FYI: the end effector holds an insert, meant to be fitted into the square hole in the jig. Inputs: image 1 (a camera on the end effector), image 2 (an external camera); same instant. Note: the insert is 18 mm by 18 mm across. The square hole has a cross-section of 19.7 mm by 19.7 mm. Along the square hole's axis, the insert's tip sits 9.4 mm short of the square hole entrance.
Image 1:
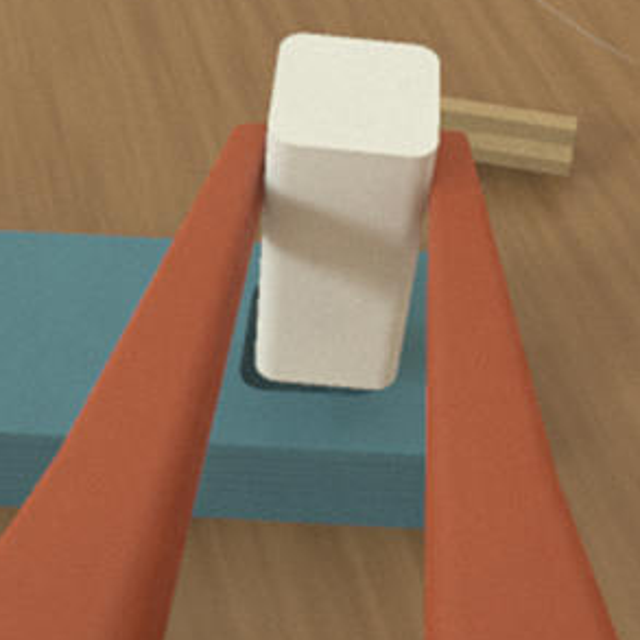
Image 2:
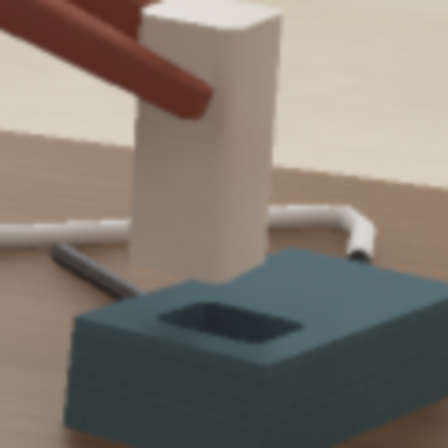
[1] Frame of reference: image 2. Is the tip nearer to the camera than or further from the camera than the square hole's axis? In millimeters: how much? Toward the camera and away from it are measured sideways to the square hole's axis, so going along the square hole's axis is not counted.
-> 0 mm
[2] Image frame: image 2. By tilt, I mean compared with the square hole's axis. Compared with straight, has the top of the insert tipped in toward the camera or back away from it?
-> It has tipped 5 degrees in toward the camera.
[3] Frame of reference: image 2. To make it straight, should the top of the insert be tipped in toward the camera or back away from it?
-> It should be tipped 5 degrees back away from the camera.
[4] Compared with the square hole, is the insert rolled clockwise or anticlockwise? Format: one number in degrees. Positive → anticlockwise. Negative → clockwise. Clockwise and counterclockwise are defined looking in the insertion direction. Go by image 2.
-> 1
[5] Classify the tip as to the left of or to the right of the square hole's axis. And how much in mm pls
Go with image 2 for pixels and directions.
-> 7 mm left
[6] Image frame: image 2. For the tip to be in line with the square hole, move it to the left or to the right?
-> right
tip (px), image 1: [329, 328]
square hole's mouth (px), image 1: [315, 334]
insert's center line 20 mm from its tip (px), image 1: [341, 226]
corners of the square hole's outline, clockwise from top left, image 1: [254, 276], [390, 283], [382, 396], [235, 389]
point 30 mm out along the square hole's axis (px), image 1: [309, 184]
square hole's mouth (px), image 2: [230, 322]
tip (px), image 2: [196, 260]
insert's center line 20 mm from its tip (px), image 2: [203, 142]
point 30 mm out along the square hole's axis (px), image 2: [250, 142]
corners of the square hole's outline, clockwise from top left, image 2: [148, 318], [206, 299], [312, 325], [256, 345]
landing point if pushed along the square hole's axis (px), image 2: [190, 316]
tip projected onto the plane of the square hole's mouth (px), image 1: [331, 371]
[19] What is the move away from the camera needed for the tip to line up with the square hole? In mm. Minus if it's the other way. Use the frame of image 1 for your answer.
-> 6
